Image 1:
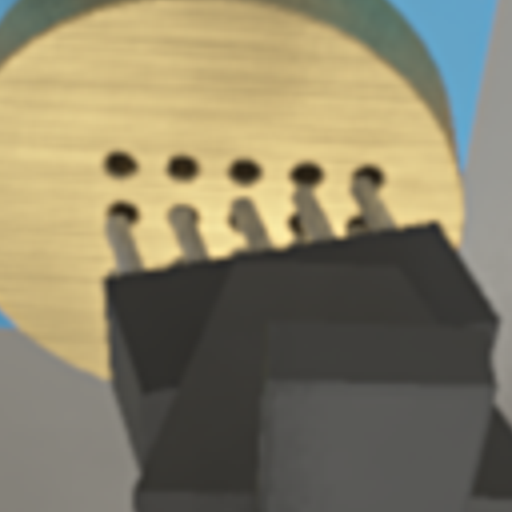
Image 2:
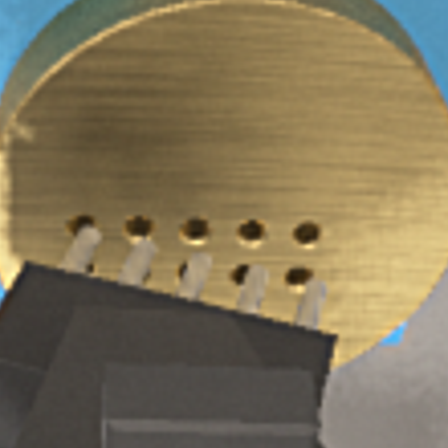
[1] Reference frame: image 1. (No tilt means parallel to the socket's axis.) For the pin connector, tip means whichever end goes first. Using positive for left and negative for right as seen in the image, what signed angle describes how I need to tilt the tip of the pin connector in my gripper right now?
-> -19°

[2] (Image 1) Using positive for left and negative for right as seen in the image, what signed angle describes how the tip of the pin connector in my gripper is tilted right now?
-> 19°

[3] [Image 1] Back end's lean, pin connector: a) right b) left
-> a
